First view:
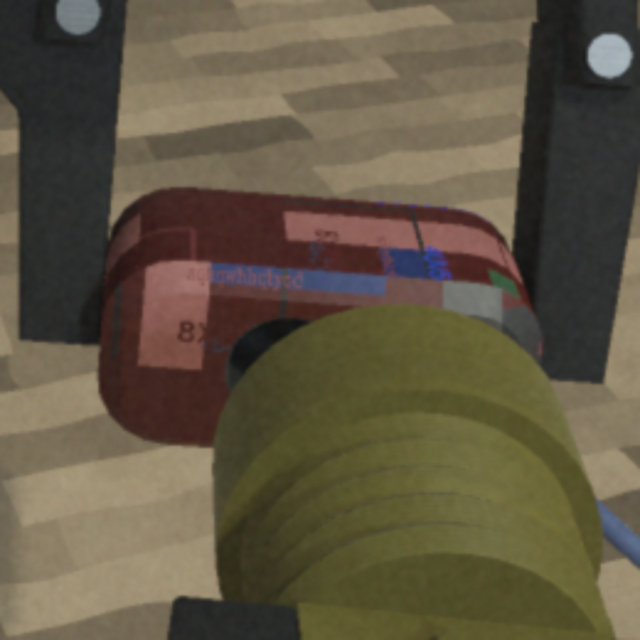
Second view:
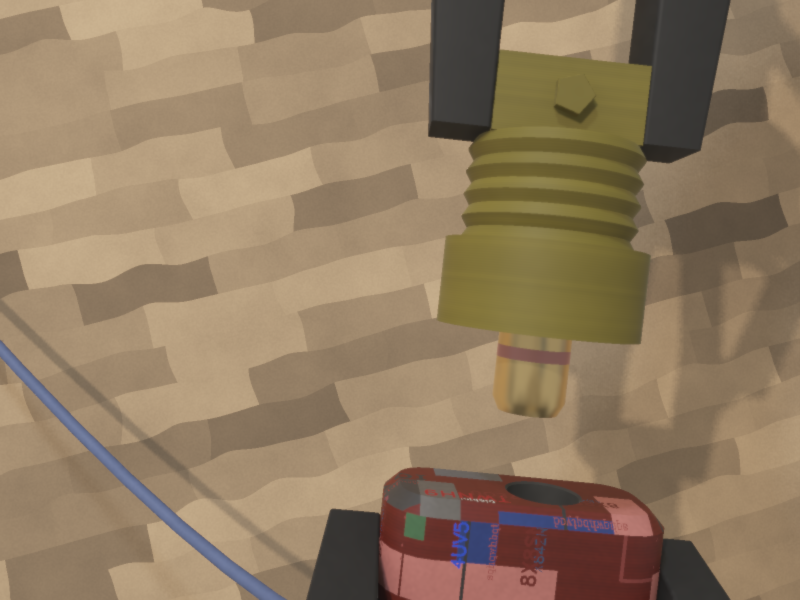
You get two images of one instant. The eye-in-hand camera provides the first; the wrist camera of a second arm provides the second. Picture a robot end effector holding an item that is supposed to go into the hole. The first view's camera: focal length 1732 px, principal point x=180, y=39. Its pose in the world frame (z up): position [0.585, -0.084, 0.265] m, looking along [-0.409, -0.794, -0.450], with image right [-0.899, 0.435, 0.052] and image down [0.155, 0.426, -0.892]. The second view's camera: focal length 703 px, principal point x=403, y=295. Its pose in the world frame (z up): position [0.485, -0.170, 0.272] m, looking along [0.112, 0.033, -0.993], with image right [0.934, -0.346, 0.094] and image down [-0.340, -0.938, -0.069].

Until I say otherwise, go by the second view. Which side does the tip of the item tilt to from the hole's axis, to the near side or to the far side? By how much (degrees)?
0°
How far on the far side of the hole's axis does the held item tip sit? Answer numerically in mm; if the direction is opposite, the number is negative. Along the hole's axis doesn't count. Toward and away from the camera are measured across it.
-10.0
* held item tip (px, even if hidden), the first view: x=374, y=381
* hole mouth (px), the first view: x=286, y=371
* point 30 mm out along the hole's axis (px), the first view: x=307, y=560
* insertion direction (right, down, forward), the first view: [0.00, -0.36, 0.93]
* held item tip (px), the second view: x=526, y=411
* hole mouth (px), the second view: x=542, y=492
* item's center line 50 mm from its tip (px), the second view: x=563, y=83
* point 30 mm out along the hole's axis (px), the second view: x=563, y=312
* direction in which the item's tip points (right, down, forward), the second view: [-0.11, 0.99, 0.02]
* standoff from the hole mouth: 14.6 mm
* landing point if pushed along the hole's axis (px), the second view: x=516, y=506
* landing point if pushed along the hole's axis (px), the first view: x=359, y=301
